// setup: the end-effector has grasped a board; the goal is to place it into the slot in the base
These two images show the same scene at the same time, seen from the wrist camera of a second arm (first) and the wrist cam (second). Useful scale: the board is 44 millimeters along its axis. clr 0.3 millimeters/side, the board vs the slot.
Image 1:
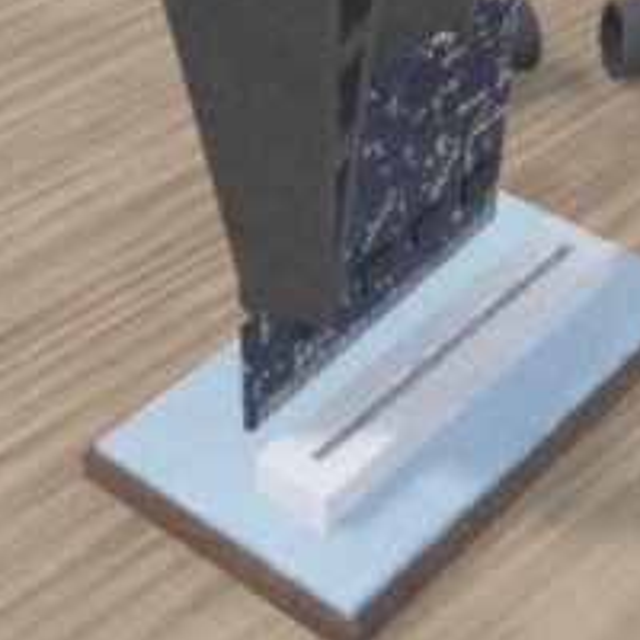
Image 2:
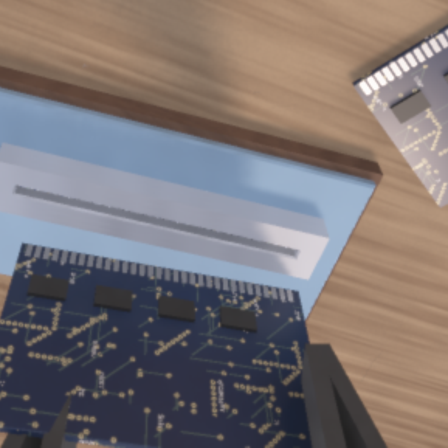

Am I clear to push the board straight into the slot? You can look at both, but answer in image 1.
Not yet. Roll the board 2.8° clockwise, as seen from its tail end. Move the board 12 mm right and 3 mm toward the camera. Then push it straight in.

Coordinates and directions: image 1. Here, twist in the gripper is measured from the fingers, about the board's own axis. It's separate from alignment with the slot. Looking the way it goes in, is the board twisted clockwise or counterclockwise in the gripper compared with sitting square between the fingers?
It's twisted clockwise in the gripper.

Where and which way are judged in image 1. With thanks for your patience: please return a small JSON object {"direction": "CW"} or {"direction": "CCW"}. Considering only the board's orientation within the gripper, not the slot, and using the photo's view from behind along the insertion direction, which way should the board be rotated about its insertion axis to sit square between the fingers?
{"direction": "CCW"}
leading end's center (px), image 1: [378, 317]
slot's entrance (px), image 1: [450, 343]
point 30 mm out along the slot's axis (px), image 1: [465, 189]
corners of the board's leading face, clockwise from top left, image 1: [248, 425], [482, 220], [490, 223], [256, 430]
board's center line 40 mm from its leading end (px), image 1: [389, 102]
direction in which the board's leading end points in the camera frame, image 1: [-0.01, 0.69, 0.73]
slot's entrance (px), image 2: [161, 223]
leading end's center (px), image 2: [163, 269]
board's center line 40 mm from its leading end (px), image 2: [160, 428]
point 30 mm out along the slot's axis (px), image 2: [157, 328]
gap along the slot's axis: 2 mm
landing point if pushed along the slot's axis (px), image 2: [163, 264]
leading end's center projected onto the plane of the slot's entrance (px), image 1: [377, 325]
